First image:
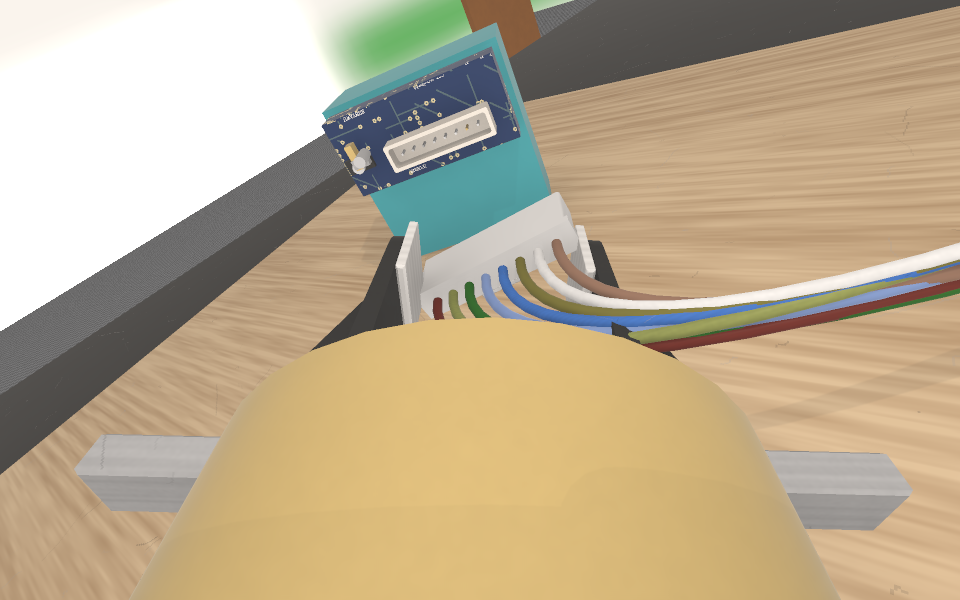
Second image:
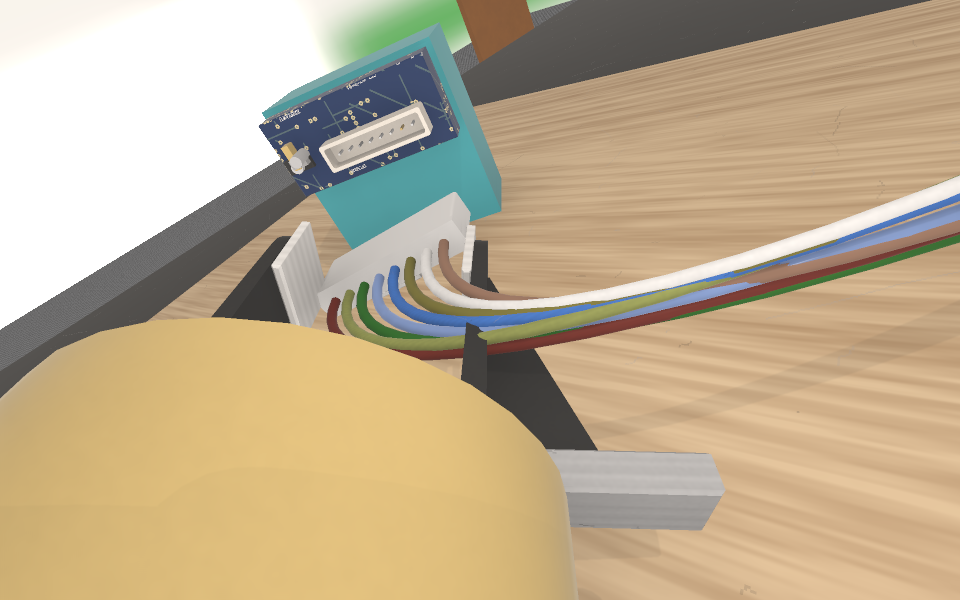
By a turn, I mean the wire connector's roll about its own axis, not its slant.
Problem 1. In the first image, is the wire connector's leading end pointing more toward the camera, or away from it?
Away
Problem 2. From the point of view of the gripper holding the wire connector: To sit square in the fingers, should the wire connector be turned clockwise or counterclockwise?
Clockwise
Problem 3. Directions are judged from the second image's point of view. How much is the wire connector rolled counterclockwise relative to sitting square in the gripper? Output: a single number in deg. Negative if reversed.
32
